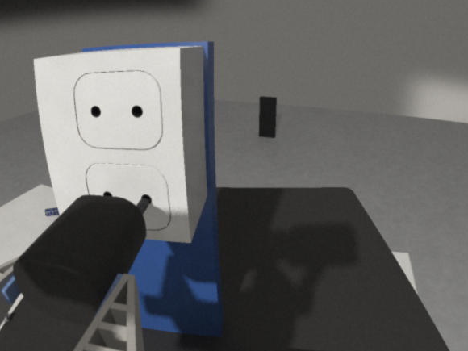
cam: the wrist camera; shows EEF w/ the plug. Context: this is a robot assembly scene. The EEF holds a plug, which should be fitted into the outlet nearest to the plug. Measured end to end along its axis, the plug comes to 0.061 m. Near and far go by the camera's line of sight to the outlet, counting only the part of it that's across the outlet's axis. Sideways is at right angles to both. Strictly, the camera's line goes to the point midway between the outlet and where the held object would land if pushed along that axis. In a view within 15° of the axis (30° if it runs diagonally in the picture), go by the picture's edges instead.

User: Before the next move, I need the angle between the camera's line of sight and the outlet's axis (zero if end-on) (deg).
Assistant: 37

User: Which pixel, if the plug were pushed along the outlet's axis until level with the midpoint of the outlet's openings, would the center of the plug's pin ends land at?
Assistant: (126, 198)

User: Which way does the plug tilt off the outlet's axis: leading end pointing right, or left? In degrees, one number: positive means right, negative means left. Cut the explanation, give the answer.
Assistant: -1

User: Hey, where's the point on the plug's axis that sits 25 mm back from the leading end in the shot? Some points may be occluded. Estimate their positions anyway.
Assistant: (101, 231)

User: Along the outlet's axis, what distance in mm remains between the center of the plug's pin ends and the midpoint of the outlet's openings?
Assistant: 2.4 mm

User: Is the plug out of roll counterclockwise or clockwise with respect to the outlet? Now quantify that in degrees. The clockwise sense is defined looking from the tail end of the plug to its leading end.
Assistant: 0°

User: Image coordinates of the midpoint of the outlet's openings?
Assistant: (126, 198)

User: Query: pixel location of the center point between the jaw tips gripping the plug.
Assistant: (76, 271)

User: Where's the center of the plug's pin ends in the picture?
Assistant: (124, 200)

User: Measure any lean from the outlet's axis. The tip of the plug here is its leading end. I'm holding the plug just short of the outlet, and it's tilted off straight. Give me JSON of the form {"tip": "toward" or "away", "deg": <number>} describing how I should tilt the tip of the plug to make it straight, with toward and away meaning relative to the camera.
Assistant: {"tip": "toward", "deg": 2}

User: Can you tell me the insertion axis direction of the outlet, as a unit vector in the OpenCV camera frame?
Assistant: [0.01, -0.31, 0.95]

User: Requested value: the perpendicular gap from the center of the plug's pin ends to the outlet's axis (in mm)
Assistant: 0.2
